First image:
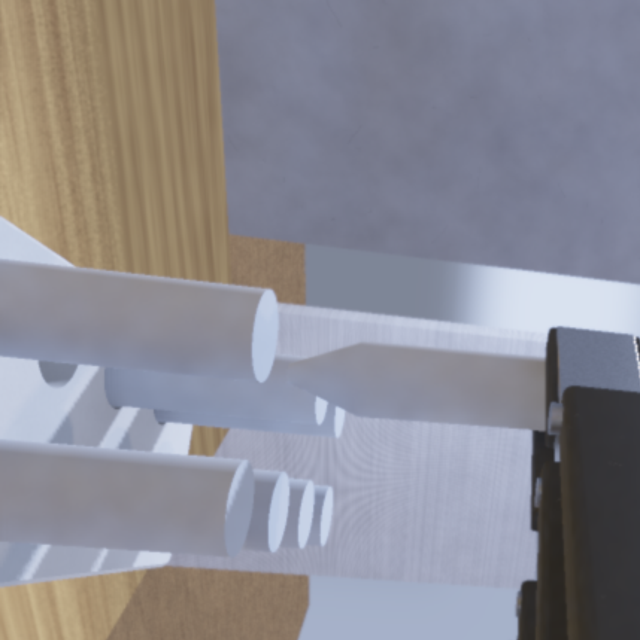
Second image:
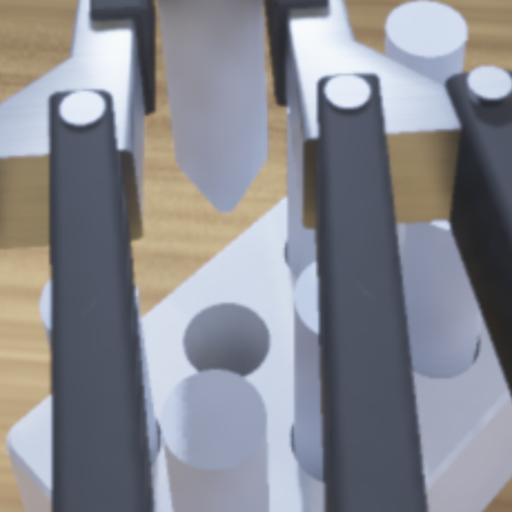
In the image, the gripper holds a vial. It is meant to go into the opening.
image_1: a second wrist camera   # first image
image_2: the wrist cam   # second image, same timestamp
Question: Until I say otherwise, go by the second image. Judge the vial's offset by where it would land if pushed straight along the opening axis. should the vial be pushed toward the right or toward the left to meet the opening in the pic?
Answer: toward the left
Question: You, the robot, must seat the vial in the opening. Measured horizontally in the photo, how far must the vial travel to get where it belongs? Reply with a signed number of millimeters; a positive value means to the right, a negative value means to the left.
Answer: -1 mm
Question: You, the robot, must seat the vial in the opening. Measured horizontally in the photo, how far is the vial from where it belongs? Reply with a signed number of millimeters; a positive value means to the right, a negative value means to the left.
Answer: +1 mm
